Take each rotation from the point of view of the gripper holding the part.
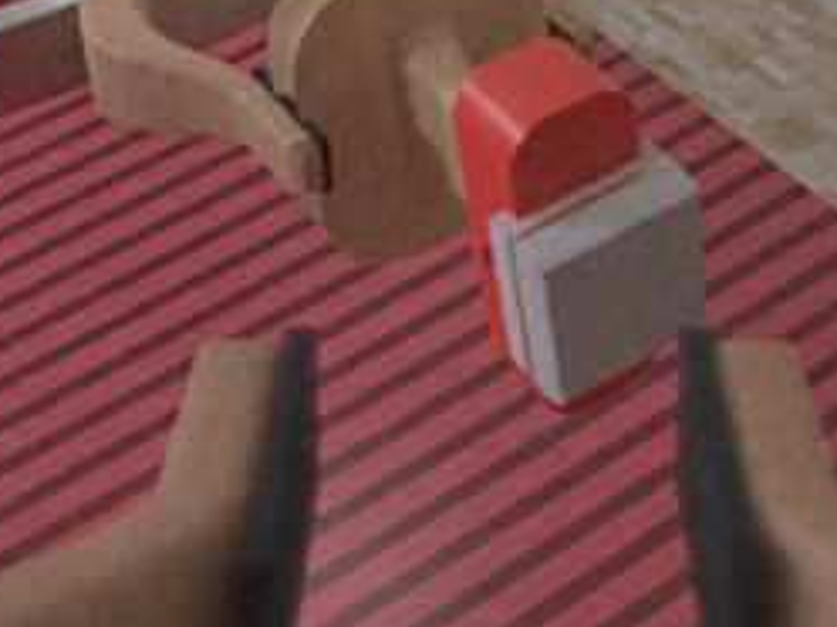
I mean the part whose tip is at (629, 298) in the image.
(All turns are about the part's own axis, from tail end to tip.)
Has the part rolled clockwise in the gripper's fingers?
Yes
